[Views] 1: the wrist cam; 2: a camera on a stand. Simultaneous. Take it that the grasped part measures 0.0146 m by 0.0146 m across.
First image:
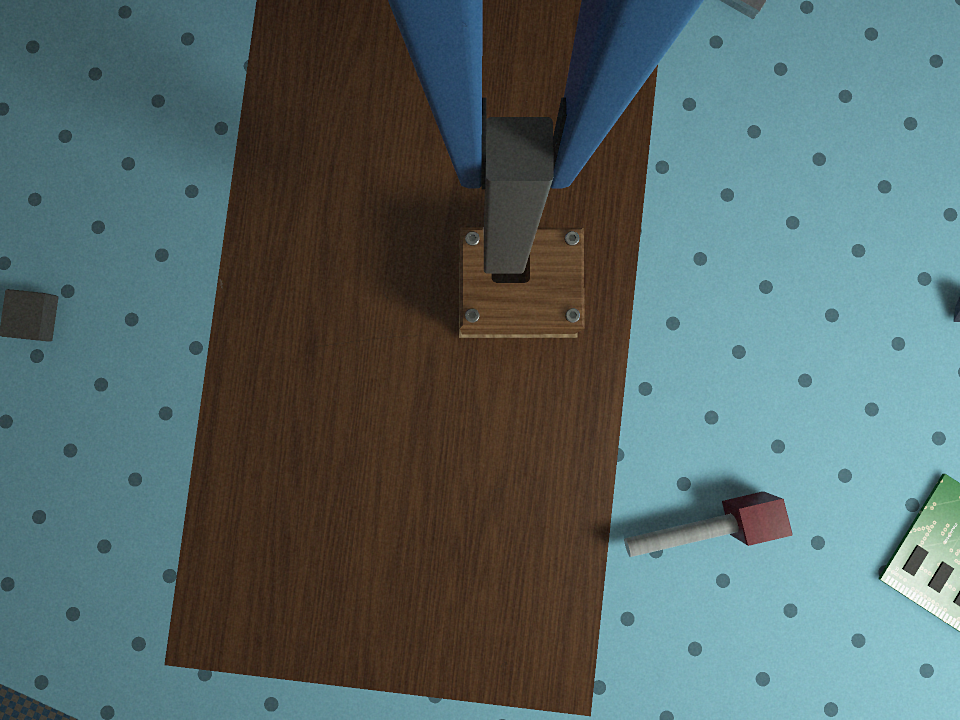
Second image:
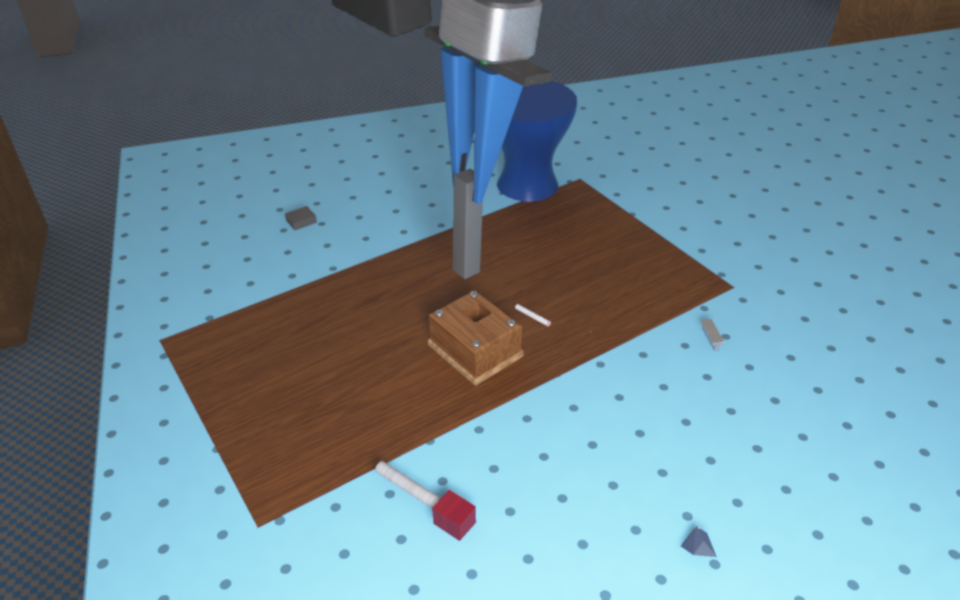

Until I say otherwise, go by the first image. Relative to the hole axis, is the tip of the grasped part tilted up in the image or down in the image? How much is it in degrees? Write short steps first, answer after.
Tip at (503, 253)
50 mm back along its center line: (512, 198)
If it were straight, that would be at (511, 207)
The difference has a component of 9.8 px up in the image
At about 3.71 px/mm, that's 9.8 / 3.71 = 2.6 mm
Its tail end leans asin(2.6 / 50) = 3° that way, so its tip points down in the image
So: Down, 3°
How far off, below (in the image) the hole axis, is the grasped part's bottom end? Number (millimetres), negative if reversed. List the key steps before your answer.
Tip at (503, 253), hole at (510, 263)
Gap along the axis ≈ 39.6 mm
Pushed straight in, it lands at (500, 275)
Its miss has a component of 12.0 px down in the image
Scale that way ≈ 2.3 px/mm
Offset = 12.0 / 2.3 = 5.2 mm
So: 5.2
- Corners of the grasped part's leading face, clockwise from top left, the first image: (483, 233), (524, 233), (524, 273), (483, 273)
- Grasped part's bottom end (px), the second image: (466, 270)
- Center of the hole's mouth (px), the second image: (476, 312)
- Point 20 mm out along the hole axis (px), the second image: (476, 291)
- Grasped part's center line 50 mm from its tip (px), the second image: (467, 210)
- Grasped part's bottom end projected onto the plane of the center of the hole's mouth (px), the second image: (467, 312)
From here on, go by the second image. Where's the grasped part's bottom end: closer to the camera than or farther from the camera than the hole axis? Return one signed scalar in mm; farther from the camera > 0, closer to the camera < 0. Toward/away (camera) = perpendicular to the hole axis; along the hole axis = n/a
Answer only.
0.3
